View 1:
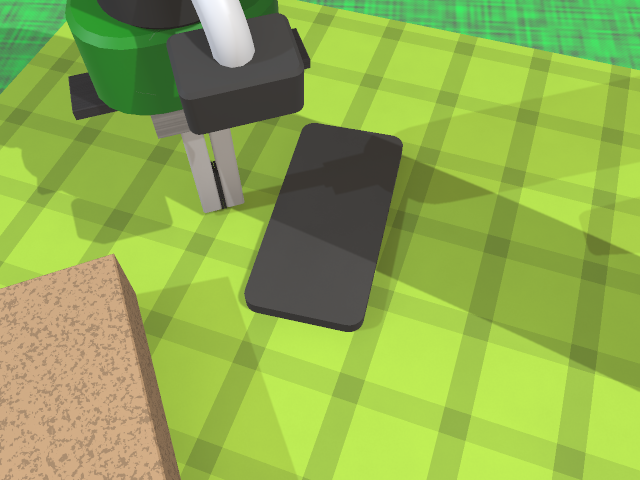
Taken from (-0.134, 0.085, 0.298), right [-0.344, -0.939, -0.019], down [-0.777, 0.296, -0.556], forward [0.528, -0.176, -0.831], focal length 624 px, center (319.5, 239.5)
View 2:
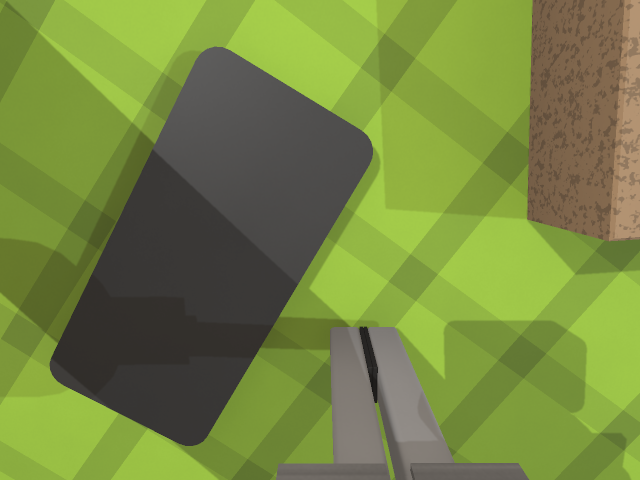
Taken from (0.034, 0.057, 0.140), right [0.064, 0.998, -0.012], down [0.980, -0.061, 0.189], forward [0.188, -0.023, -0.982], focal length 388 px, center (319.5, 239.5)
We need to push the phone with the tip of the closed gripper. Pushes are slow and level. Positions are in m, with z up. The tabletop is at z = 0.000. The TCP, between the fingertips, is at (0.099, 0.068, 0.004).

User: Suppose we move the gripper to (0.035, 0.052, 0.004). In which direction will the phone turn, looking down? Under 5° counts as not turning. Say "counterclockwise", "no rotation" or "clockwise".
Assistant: counterclockwise
